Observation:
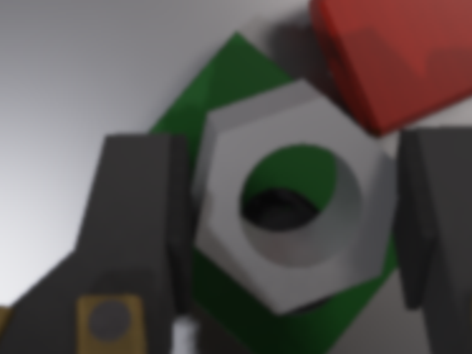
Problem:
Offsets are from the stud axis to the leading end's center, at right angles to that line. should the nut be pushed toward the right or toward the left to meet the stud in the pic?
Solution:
toward the right

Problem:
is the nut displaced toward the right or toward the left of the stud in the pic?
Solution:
toward the left

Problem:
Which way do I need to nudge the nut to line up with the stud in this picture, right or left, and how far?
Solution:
Right, 2.1 mm

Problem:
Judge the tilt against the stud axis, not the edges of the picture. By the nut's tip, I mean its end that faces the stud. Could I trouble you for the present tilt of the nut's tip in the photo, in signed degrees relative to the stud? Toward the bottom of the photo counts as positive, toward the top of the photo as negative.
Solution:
-10°

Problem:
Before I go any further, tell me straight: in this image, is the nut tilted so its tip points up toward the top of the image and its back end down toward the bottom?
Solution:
Yes

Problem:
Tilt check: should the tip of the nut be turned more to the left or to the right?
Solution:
right

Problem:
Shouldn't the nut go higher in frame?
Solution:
No
